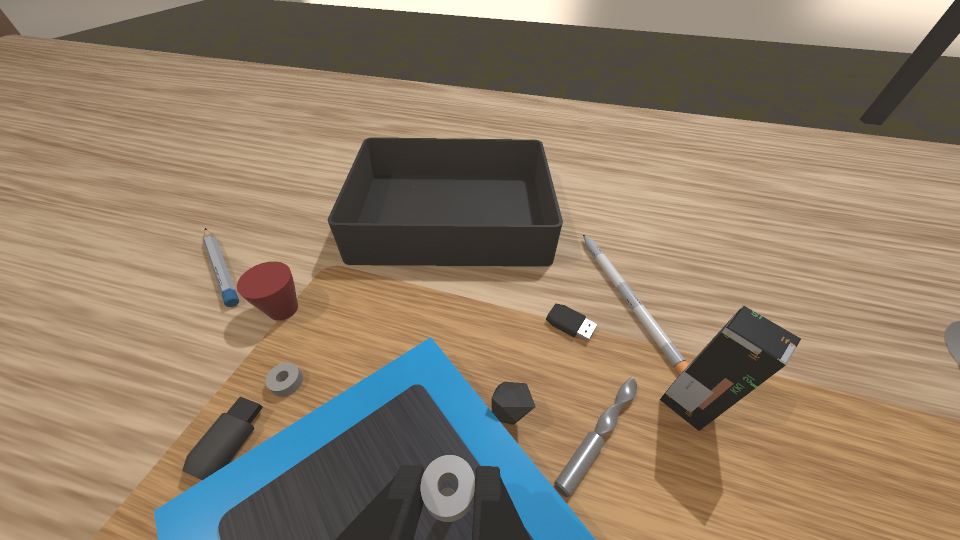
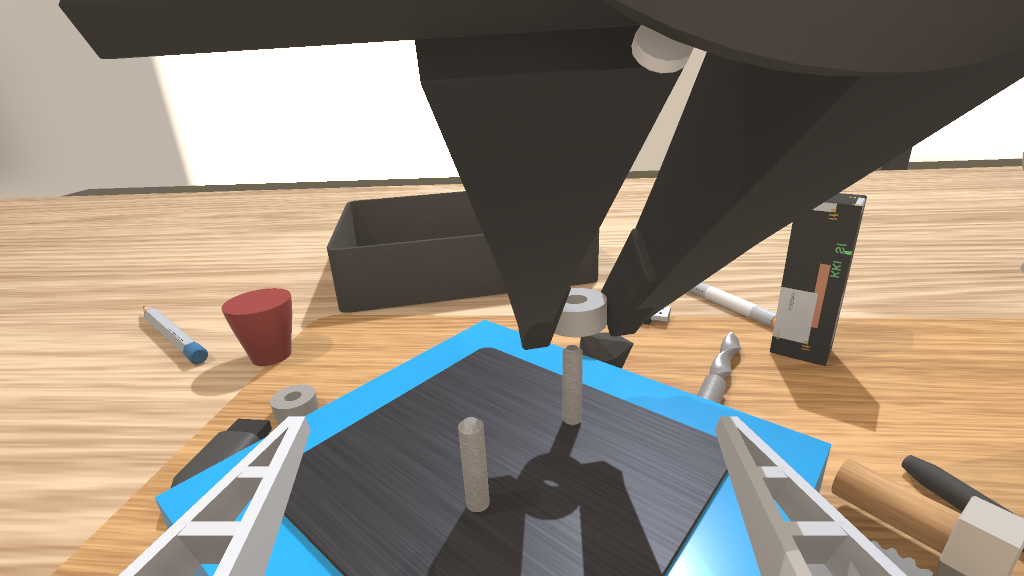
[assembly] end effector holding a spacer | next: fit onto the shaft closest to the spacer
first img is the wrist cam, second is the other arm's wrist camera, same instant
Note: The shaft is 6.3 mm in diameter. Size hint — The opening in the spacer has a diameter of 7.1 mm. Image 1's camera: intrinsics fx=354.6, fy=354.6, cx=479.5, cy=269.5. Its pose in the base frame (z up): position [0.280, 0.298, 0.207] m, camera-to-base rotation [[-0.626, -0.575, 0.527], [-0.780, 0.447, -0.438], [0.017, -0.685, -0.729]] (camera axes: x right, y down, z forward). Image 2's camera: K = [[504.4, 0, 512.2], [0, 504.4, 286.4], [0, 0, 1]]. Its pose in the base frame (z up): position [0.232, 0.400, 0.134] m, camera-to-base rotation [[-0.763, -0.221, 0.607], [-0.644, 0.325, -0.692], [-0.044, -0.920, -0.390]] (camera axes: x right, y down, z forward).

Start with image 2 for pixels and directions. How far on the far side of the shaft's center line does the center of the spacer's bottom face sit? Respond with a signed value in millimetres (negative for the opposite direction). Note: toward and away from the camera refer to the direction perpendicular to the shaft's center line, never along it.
+0.5

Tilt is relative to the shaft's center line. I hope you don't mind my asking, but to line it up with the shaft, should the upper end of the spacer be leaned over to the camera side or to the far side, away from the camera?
Camera side

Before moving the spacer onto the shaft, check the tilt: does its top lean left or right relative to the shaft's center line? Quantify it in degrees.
left, 2°

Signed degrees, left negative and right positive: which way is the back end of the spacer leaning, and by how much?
-2°
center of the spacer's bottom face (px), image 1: (449, 490)
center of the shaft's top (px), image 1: (447, 496)
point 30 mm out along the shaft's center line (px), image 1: (442, 474)
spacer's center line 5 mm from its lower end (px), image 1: (448, 486)
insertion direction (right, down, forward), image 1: [-0.02, 0.68, 0.73]
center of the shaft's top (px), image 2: (572, 347)
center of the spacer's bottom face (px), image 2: (576, 323)
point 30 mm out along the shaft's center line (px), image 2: (572, 255)
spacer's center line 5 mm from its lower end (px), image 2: (575, 308)
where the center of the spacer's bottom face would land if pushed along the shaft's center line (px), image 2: (576, 346)
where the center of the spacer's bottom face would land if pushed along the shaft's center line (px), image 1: (450, 495)
